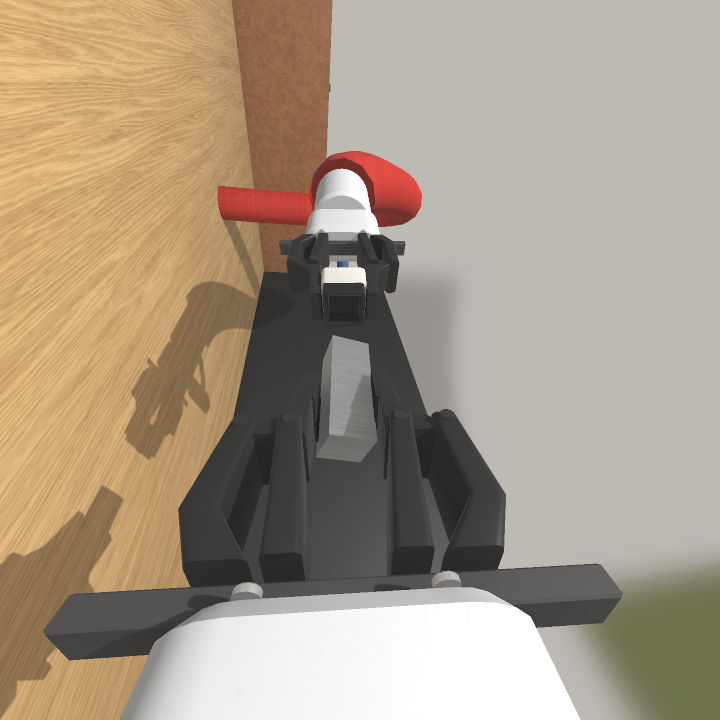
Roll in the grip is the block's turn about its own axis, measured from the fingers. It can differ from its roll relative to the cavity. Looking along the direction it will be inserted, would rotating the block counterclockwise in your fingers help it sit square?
Yes

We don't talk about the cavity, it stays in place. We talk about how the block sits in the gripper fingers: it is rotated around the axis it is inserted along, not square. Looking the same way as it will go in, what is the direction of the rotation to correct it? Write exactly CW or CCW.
CCW

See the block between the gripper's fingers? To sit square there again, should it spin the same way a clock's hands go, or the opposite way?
It should spin the opposite way to a clock's hands, by 19°.

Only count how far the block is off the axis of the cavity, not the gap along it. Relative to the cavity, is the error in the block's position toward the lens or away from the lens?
Toward the lens

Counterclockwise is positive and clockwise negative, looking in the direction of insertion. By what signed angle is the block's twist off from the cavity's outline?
-19°

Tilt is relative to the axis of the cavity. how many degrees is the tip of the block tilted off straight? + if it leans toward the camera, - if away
-2°

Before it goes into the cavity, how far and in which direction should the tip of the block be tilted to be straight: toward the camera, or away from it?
2° toward the camera
